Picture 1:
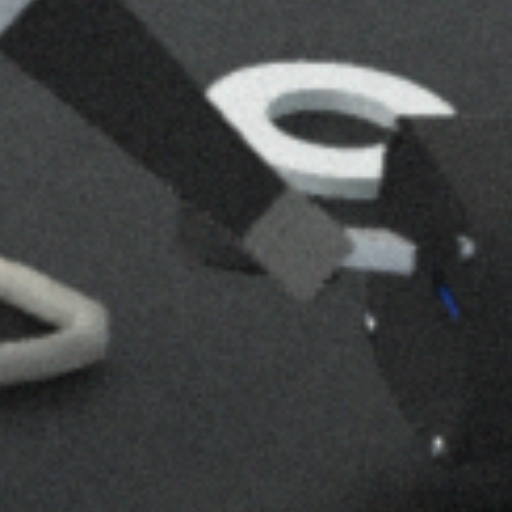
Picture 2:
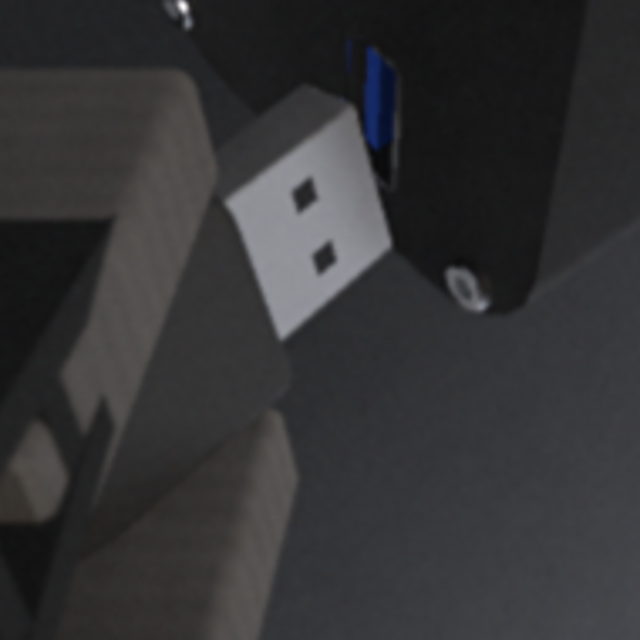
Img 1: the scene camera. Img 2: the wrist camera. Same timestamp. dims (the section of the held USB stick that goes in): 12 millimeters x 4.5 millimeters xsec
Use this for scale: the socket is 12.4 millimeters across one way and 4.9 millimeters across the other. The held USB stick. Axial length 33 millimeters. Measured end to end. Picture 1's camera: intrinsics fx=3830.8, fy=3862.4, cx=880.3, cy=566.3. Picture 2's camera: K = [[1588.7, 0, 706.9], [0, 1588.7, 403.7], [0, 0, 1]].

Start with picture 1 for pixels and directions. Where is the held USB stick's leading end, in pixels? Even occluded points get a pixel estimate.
(400, 253)
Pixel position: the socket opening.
(444, 297)
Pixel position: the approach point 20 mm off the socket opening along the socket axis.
(318, 301)
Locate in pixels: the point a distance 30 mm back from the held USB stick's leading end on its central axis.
(211, 233)
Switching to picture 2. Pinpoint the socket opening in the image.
(371, 112)
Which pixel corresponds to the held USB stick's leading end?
(351, 165)
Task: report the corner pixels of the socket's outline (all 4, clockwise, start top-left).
(350, 28), (397, 72), (391, 189), (348, 147)
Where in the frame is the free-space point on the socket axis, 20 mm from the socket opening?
(128, 250)
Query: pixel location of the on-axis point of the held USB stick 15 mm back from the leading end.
(180, 302)
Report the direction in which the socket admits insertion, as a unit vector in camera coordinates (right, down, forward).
[0.68, -0.54, 0.50]
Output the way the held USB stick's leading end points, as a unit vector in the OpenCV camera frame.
[0.57, -0.63, 0.53]
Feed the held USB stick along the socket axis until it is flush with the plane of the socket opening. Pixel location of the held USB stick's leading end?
(426, 121)
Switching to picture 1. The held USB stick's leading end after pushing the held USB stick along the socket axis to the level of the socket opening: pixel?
(441, 251)
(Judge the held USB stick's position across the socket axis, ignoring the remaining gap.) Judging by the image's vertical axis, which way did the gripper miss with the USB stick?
Up
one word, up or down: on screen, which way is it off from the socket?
up
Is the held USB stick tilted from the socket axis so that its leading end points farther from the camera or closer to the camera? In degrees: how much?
farther, 4.2°
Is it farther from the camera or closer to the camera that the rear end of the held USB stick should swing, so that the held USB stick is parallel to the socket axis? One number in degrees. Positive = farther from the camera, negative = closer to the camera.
4.2
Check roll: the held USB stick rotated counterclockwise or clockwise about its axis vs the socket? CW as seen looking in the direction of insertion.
counterclockwise
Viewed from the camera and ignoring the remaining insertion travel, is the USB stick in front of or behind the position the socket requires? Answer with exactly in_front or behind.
behind
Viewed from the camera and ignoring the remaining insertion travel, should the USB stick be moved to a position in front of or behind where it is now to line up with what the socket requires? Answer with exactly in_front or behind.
in_front
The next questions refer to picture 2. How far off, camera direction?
6.5 mm too close to the camera.
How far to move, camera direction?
6.5 mm away from the camera.
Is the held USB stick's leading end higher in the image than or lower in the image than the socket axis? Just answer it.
lower
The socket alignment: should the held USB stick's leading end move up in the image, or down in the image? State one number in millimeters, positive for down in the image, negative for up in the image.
-2.4
